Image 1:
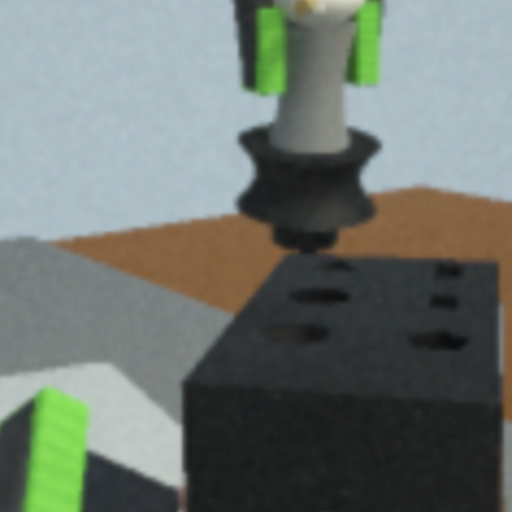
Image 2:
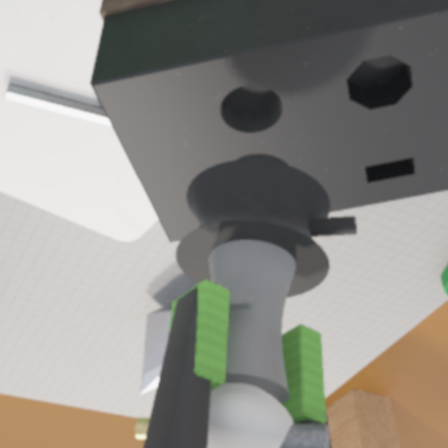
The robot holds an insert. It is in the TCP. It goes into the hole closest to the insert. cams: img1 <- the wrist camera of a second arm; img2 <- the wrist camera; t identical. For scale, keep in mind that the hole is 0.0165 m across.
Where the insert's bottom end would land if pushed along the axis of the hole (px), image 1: (304, 332)
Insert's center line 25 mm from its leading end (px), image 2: (252, 266)
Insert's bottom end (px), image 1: (303, 240)
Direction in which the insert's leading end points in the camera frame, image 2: [0.07, -0.75, 0.66]
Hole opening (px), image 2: (251, 109)
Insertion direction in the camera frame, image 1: [0.02, 0.99, 0.15]
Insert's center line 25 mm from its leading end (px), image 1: (309, 139)
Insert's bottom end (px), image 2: (261, 174)
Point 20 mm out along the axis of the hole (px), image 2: (255, 163)
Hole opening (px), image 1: (297, 332)
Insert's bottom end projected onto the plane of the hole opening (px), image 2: (256, 113)

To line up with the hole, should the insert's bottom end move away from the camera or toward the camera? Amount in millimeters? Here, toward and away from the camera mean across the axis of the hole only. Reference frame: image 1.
0.7 mm toward
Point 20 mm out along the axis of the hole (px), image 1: (296, 251)

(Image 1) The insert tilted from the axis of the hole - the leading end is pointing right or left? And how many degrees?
3° left
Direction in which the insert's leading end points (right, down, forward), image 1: [-0.02, 0.95, 0.32]

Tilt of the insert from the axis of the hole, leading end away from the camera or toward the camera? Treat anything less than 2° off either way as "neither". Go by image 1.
Away

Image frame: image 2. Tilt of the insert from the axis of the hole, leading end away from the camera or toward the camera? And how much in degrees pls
6° toward

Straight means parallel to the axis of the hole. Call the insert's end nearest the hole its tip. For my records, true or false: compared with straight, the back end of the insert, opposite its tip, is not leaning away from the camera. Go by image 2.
False
